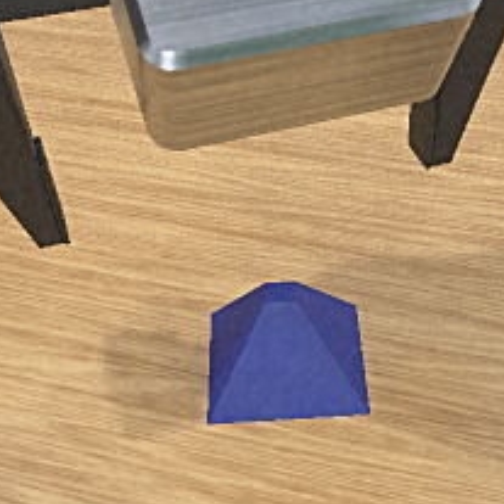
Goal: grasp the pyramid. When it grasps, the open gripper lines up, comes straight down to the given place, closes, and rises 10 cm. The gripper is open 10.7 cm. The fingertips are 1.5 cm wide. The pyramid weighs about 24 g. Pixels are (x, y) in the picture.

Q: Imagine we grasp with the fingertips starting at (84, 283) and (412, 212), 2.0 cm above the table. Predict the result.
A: The fingers miss it, and close on air.
